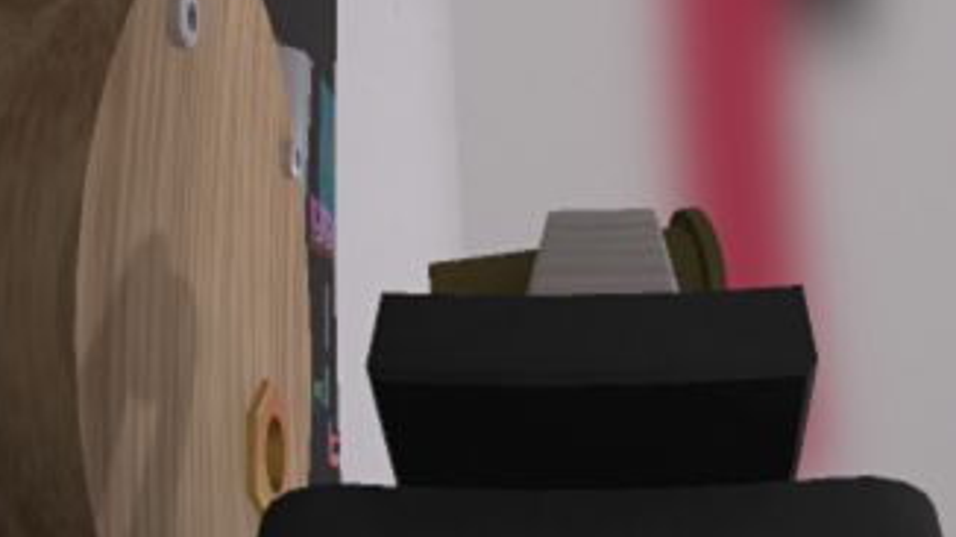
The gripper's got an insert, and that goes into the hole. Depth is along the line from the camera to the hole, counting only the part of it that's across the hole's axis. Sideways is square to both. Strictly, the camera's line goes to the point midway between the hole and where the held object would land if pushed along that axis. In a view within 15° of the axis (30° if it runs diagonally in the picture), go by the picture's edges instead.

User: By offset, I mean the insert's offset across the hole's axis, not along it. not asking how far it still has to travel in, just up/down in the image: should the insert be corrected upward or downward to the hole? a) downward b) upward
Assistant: a

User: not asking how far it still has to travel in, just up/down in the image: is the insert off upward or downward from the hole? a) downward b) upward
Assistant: b

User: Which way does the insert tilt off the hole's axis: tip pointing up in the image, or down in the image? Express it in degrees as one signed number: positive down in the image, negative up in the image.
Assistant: +7

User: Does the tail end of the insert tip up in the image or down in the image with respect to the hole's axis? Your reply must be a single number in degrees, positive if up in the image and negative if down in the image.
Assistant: +7

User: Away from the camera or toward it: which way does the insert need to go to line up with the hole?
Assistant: away

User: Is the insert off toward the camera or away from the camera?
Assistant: toward the camera

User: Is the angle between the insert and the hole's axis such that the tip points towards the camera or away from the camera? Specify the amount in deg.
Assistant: towards, 9 degrees

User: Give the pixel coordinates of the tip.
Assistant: [436, 310]

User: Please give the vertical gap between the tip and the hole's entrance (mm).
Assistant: 24.7 mm

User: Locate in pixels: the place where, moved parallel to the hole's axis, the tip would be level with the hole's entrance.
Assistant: [226, 309]

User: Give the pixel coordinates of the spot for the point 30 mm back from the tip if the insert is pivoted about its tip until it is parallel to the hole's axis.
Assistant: [697, 294]
